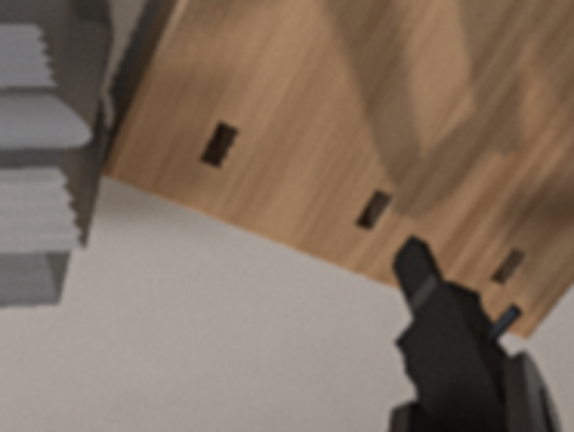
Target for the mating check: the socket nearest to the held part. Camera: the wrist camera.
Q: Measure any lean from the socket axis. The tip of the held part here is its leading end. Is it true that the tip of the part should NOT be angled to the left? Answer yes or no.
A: yes

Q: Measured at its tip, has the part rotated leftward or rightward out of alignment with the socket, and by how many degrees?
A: Leftward, 10.3°

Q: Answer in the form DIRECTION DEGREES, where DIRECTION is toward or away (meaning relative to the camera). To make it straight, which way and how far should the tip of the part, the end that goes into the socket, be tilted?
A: away 5.0

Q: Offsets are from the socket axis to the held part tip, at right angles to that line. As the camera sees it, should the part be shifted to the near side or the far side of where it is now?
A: the near side

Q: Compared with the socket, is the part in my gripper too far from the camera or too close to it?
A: It's too far from the camera.

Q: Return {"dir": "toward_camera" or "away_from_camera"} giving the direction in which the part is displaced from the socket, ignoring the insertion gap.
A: {"dir": "away_from_camera"}

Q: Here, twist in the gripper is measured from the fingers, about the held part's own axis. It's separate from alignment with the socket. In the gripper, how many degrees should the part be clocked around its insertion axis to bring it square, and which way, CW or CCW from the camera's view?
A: 26.1° CW

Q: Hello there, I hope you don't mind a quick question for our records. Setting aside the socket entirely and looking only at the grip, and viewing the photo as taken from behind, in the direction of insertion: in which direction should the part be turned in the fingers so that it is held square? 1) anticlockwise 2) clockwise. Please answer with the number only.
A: 2

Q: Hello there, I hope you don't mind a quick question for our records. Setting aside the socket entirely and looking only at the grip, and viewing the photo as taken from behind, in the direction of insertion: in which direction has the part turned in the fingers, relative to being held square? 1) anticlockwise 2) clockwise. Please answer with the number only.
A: 1

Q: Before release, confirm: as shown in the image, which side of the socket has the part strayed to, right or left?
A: Right
